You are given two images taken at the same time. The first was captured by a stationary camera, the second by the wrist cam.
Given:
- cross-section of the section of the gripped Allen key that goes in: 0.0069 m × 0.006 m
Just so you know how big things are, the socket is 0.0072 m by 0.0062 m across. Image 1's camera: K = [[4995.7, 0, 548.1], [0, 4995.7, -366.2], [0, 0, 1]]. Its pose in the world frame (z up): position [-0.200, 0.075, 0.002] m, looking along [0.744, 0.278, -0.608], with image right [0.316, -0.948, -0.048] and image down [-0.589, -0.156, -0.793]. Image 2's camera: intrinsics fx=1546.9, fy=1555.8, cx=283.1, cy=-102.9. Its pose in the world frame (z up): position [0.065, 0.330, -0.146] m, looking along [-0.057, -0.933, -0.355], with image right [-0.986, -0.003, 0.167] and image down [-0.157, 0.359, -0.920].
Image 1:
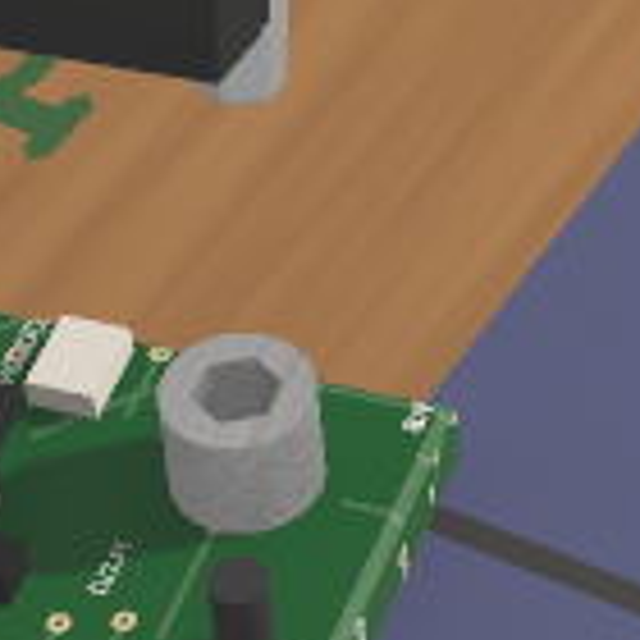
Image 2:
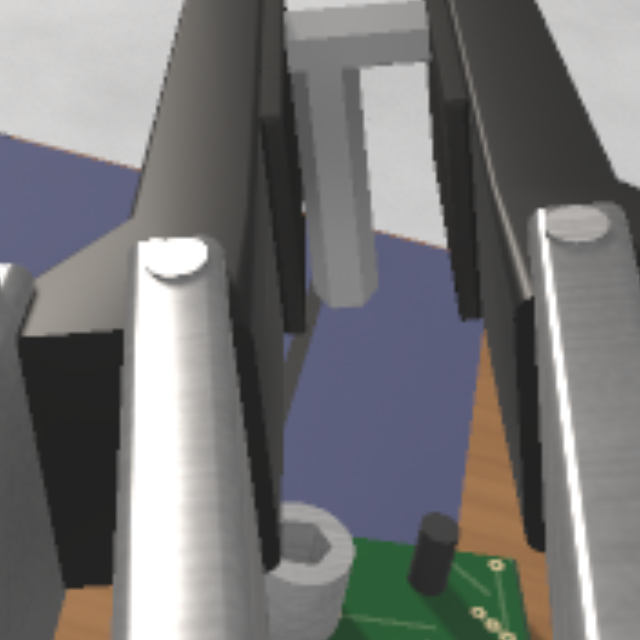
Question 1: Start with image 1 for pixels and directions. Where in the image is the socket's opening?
(237, 390)

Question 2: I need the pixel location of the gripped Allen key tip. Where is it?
(239, 87)

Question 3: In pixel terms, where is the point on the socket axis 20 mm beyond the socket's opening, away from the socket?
(213, 199)

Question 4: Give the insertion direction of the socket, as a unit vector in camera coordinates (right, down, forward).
[0.05, 0.79, 0.61]

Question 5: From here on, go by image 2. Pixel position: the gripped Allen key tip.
(346, 292)

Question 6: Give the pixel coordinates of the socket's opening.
(301, 542)

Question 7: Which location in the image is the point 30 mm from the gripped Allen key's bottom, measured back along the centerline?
(321, 40)

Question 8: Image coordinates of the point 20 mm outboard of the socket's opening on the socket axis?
(332, 398)

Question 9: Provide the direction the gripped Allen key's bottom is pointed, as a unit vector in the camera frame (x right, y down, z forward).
[0.10, 0.93, 0.36]

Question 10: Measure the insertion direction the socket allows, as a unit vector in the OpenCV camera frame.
[-0.17, 0.92, 0.35]

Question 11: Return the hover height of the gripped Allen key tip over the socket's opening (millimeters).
31.5 mm

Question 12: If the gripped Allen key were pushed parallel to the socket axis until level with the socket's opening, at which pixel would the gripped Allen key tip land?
(296, 523)

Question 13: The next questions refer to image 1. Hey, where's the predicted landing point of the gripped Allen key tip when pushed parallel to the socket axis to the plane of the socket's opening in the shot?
(274, 393)

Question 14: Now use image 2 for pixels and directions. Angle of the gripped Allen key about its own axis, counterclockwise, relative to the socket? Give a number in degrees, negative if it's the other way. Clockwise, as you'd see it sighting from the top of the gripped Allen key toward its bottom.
0

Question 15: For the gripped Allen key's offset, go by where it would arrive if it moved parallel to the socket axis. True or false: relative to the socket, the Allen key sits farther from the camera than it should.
True

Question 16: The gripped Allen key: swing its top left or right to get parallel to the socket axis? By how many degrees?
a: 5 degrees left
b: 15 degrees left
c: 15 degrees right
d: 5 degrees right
c

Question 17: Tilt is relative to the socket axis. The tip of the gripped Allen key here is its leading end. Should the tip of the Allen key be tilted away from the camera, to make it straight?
No

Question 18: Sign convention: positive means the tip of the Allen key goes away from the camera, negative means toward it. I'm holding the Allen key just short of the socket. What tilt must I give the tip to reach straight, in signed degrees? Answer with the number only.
-3
